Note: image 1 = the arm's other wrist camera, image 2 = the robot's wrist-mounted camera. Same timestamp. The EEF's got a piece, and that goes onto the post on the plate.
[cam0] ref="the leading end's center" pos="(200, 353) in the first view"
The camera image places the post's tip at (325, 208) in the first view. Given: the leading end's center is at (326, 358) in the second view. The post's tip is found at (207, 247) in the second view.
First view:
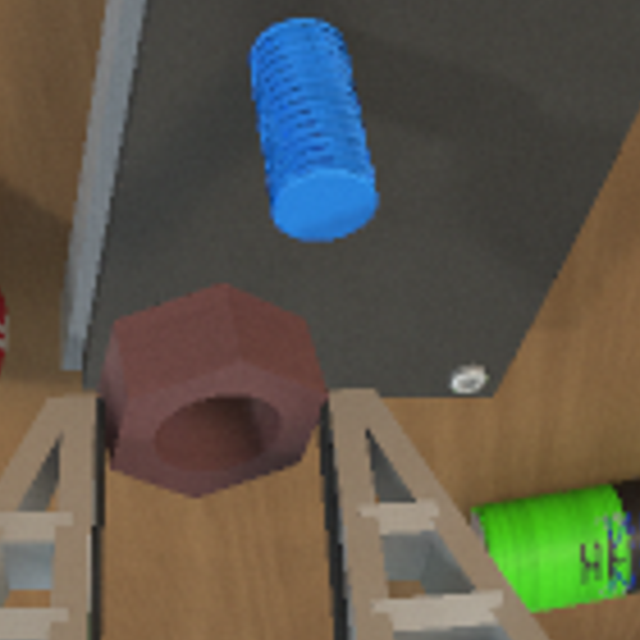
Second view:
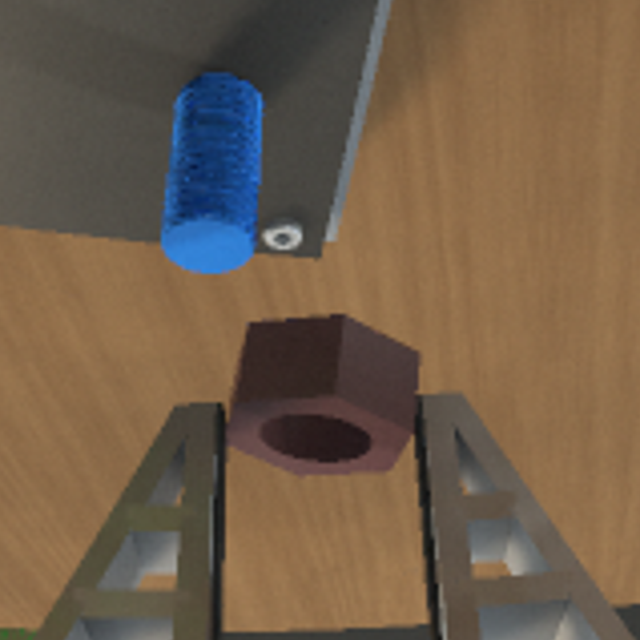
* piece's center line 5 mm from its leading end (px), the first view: (210, 400)
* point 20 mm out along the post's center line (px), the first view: (355, 392)
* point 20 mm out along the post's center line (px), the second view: (193, 415)
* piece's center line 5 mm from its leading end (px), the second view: (320, 405)
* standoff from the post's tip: 14.3 mm
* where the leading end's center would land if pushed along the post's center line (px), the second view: (326, 240)
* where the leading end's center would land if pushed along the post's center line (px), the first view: (189, 225)

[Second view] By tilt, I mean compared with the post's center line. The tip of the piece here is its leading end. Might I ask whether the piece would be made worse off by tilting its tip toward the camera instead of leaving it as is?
Yes

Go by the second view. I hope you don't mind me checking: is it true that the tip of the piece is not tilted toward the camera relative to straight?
No

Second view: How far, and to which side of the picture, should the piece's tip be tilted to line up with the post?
6° to the left

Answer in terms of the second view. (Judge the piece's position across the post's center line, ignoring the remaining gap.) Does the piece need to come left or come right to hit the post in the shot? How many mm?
Left, 12.1 mm

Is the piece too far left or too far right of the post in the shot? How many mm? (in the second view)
Right, 12.1 mm

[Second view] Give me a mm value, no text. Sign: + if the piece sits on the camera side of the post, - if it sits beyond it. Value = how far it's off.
2.0

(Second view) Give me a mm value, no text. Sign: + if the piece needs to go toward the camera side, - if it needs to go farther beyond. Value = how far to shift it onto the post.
-2.0

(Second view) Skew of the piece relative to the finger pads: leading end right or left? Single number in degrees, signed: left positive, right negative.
-8
